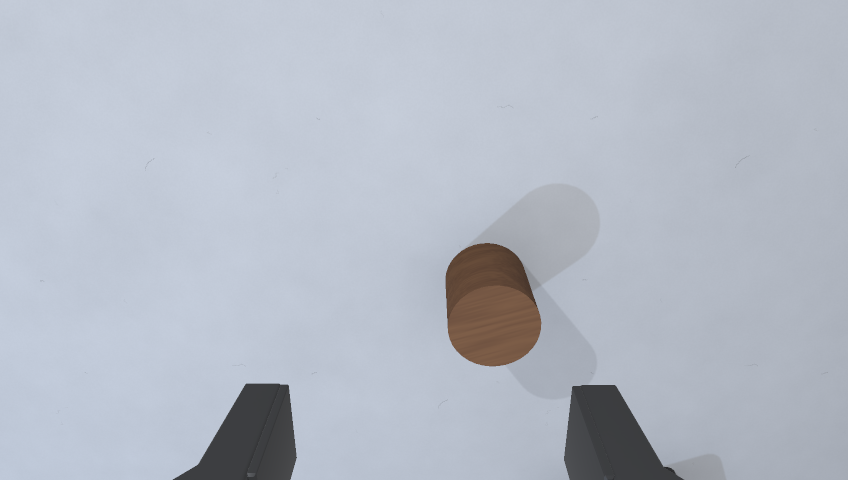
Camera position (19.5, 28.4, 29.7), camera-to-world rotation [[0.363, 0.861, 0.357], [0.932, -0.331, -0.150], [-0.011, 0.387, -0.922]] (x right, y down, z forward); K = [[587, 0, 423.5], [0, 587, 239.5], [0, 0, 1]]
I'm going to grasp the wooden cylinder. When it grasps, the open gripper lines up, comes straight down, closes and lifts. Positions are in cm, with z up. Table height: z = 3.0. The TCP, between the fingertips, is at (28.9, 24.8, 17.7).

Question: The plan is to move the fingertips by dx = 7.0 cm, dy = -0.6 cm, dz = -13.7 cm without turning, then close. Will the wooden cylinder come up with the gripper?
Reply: No

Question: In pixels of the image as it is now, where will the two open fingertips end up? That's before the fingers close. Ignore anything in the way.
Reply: (399, 347) and (535, 348)

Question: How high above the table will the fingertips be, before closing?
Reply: 1.0 cm

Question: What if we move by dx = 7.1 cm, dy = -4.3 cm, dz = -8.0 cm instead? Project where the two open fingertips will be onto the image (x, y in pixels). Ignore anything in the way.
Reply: (316, 448) and (476, 449)

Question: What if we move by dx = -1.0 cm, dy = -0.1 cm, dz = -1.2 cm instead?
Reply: (284, 364) and (545, 365)
